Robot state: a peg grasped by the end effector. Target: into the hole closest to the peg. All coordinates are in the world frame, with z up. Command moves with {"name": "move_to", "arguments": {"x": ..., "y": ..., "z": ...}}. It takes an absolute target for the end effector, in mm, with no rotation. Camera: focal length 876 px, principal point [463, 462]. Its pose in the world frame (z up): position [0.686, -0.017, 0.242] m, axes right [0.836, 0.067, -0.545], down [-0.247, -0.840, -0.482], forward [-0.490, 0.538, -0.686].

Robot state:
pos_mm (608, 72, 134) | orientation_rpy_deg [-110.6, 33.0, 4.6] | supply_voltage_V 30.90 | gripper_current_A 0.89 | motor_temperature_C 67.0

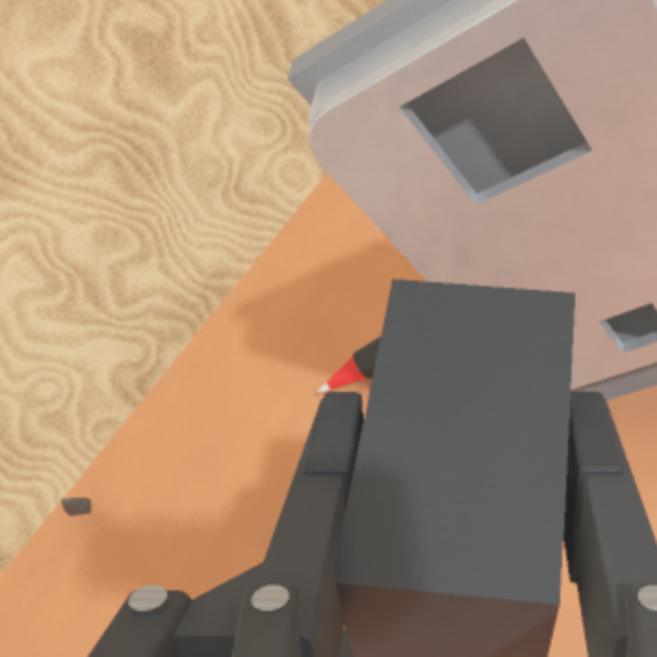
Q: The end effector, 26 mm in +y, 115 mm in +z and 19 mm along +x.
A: {"name": "move_to", "arguments": {"x": 627, "y": 98, "z": 249}}
